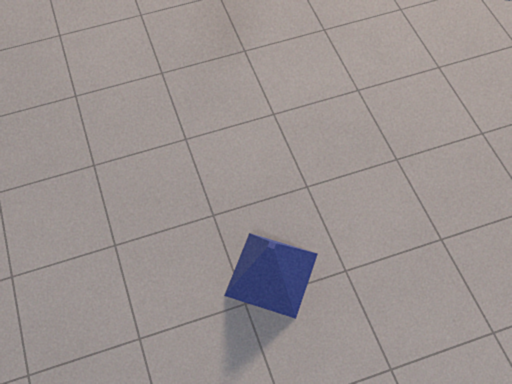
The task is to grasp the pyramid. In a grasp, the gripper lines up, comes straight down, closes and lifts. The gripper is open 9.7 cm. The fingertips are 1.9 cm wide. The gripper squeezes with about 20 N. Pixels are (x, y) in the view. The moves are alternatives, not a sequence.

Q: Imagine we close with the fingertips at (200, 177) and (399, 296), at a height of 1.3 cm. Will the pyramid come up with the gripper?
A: No.

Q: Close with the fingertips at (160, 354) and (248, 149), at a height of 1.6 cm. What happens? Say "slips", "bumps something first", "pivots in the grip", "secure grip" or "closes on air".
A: closes on air
